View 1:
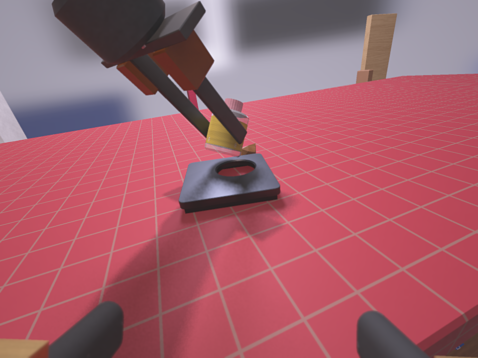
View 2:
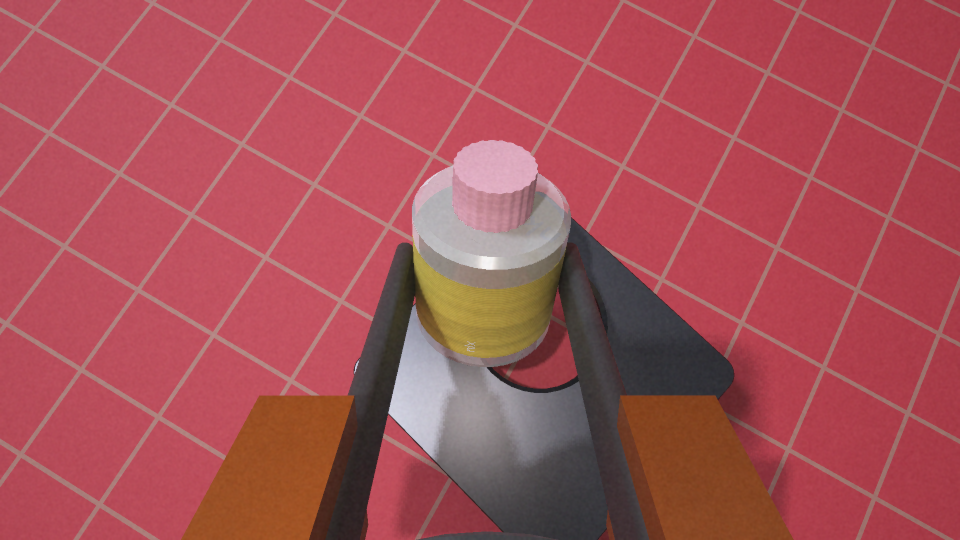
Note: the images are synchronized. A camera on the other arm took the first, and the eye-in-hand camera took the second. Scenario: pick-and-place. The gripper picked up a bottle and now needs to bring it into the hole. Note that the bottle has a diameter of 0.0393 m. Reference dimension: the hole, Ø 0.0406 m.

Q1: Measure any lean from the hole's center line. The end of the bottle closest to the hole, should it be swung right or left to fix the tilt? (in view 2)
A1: It should be swung right.
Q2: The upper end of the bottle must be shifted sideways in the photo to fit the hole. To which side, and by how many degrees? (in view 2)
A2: Left, 2°
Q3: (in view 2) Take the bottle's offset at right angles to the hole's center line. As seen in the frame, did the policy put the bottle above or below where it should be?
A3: Above
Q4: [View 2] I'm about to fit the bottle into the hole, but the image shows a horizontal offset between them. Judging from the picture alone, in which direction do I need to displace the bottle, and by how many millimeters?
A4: Right, 17.9 mm.
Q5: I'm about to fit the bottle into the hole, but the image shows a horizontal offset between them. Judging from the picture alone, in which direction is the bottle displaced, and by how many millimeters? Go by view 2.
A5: Left, 17.9 mm.
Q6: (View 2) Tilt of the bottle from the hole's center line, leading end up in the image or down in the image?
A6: down
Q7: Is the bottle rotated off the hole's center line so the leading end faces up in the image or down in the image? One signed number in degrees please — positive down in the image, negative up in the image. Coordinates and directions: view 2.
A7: 29
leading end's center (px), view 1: [222, 153]
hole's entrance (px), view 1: [235, 167]
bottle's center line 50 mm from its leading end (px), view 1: [233, 107]
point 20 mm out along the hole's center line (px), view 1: [233, 148]
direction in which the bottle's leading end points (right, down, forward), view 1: [-0.24, 0.97, 0.09]
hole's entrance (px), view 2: [539, 322]
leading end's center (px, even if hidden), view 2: [483, 314]
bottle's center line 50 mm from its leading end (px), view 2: [494, 184]
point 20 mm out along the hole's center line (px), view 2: [546, 313]
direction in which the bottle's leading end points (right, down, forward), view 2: [-0.06, 0.67, 0.74]
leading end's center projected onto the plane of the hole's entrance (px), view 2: [482, 320]
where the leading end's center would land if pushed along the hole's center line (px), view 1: [223, 164]
